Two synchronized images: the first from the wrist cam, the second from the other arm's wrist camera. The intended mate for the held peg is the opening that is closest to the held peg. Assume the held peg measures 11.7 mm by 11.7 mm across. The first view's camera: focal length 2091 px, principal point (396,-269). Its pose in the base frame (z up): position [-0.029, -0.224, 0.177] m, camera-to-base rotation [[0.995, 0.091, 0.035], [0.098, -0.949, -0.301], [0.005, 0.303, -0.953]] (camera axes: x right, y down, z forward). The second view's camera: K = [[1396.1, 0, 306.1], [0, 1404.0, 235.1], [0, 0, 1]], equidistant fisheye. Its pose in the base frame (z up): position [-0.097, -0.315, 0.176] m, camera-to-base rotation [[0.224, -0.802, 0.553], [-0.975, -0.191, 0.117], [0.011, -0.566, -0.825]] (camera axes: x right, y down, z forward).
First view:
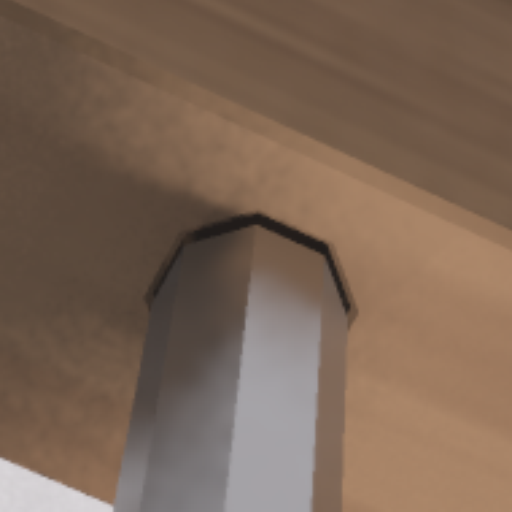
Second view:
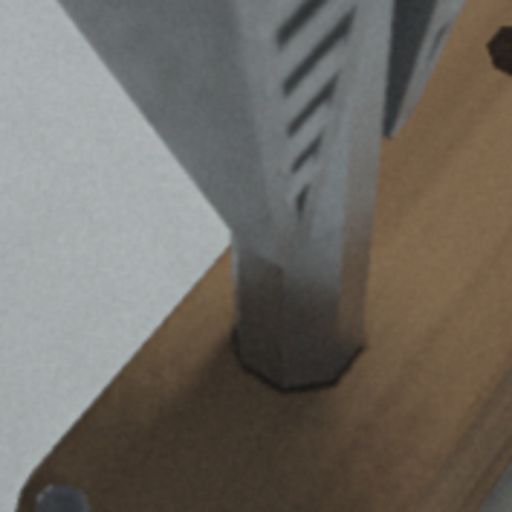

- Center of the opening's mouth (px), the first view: (251,304)
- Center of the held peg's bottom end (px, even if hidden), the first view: (250,306)
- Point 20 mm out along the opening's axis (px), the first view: (229,507)
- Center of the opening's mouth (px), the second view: (298,334)
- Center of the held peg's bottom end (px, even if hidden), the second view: (297,333)
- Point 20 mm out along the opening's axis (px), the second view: (299,214)
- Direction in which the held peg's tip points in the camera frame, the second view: [-0.01, 0.56, 0.83]
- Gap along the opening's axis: 0.2 mm
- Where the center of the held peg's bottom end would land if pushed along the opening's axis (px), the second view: (297,334)
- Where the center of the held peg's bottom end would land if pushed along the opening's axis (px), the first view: (250,304)
